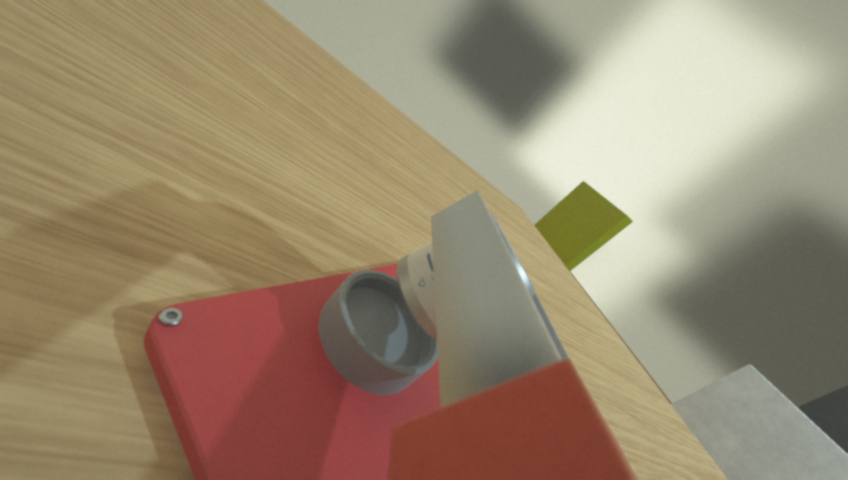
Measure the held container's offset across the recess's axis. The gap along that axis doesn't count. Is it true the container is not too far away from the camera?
No

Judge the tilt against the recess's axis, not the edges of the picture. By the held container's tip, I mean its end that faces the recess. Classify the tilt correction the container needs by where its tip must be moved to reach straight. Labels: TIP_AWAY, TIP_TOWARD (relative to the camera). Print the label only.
TIP_AWAY

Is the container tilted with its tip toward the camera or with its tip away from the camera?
It's tilted 10° with its tip toward the camera.

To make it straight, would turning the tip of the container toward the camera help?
No

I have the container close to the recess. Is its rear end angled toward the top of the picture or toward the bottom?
Bottom
